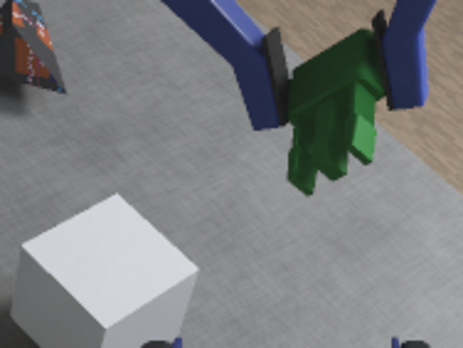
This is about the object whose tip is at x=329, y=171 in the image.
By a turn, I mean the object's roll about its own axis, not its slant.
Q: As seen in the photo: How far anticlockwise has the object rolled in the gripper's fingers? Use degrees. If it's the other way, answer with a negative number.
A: 25.4
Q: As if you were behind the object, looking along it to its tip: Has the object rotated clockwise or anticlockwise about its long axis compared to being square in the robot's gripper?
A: Clockwise
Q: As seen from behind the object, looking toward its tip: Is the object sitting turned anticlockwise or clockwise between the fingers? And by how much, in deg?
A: Clockwise, 25.4°
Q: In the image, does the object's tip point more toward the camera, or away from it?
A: Toward
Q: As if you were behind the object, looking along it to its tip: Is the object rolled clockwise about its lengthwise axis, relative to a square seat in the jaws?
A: Yes
